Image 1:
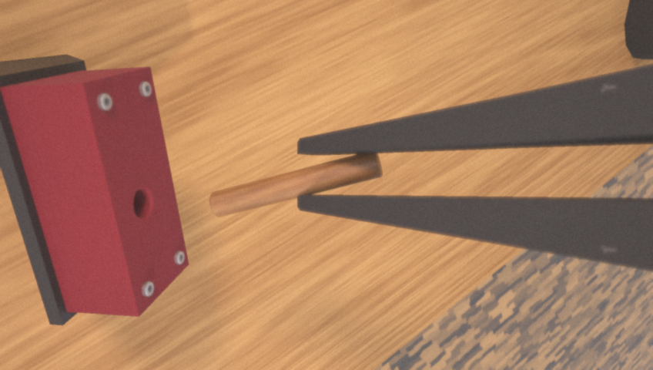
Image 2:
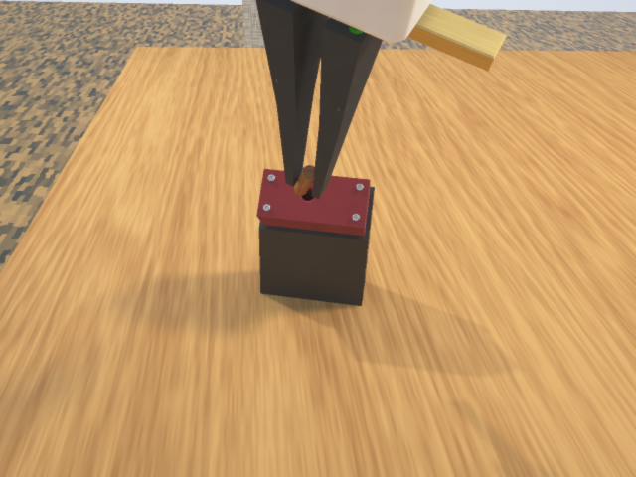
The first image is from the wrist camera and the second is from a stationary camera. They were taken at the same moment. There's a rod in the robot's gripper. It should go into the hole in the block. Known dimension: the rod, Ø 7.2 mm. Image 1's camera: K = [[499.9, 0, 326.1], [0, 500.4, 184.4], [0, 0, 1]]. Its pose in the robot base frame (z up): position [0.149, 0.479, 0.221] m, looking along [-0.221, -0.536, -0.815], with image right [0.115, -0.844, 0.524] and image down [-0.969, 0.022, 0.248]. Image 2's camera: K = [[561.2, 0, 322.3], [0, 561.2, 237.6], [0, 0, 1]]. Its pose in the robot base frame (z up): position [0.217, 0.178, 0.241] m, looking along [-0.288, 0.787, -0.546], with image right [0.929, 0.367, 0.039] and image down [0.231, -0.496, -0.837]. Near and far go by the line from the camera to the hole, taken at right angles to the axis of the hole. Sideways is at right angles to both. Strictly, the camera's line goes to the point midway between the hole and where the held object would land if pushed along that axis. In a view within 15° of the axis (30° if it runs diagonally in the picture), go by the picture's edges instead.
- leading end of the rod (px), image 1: (215, 204)
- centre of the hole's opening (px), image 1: (143, 203)
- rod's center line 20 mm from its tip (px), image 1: (282, 187)
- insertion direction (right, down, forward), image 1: [-0.97, 0.00, 0.23]
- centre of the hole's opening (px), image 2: (307, 193)
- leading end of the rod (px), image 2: (300, 189)
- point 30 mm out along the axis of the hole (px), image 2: (302, 178)
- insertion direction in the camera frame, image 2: [0.08, 0.20, 0.98]
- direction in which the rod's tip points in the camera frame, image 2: [-0.13, 0.08, 0.99]
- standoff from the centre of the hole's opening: 20 mm
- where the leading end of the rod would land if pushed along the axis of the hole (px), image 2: (304, 198)
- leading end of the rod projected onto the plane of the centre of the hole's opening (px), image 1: (150, 204)
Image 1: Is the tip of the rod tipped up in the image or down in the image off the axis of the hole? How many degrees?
14° down
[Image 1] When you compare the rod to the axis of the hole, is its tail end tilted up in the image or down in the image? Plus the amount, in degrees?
14° up
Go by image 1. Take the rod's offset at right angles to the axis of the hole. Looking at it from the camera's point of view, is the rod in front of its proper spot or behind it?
behind
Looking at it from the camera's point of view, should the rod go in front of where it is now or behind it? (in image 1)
front
